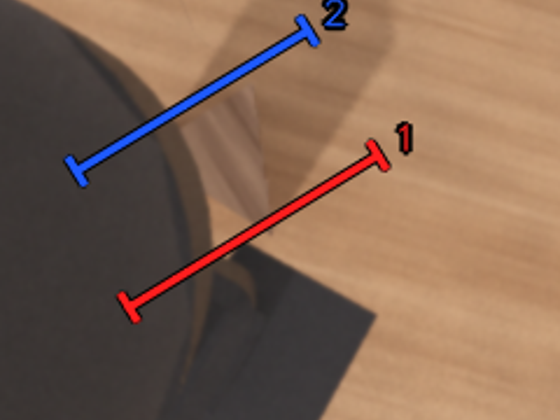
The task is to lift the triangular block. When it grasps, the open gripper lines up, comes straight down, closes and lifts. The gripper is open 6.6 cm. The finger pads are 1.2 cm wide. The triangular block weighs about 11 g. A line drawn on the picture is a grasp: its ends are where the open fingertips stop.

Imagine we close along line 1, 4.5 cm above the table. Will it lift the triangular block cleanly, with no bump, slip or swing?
No.
